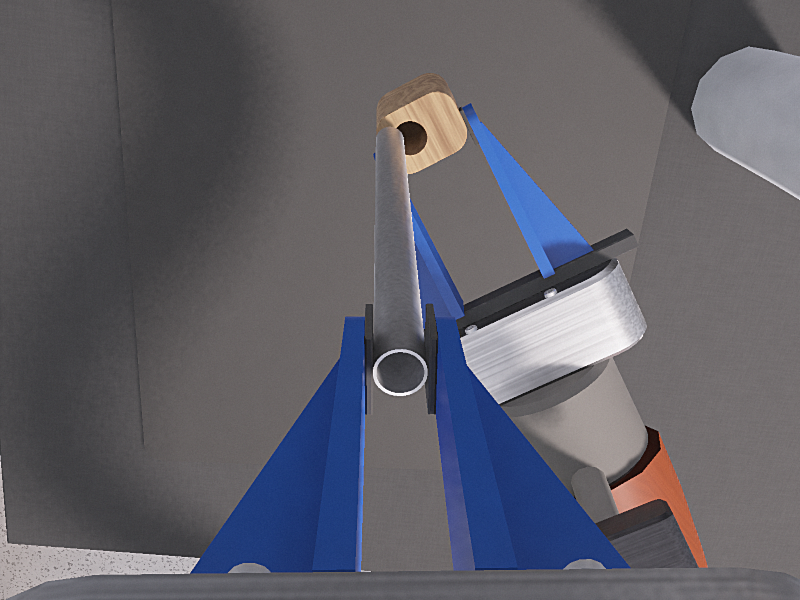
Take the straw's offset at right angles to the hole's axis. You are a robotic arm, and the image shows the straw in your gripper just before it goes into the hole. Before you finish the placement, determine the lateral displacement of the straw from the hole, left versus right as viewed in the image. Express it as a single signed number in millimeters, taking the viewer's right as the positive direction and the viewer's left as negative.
-7.5 mm
